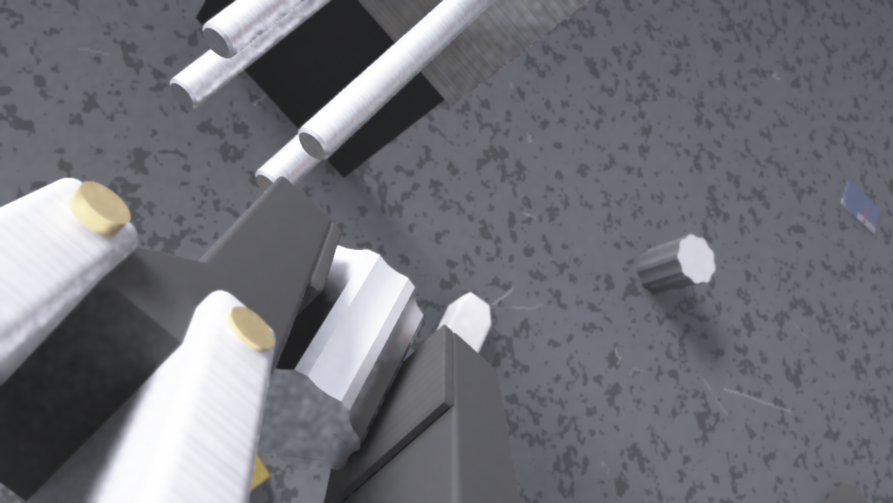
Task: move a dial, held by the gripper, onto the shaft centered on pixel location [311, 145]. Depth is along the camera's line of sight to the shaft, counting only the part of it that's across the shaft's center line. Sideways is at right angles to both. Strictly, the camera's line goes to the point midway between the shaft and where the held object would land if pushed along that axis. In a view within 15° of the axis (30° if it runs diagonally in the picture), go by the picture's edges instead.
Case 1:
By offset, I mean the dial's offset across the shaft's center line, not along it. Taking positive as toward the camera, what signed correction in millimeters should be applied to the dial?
-11.2 mm
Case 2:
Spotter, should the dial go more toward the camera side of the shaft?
No
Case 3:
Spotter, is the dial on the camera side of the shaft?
Yes
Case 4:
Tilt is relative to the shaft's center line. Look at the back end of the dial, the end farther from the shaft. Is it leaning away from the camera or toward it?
Toward it
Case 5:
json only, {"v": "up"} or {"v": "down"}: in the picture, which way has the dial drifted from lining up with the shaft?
{"v": "down"}
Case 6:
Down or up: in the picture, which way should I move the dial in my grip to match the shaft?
up
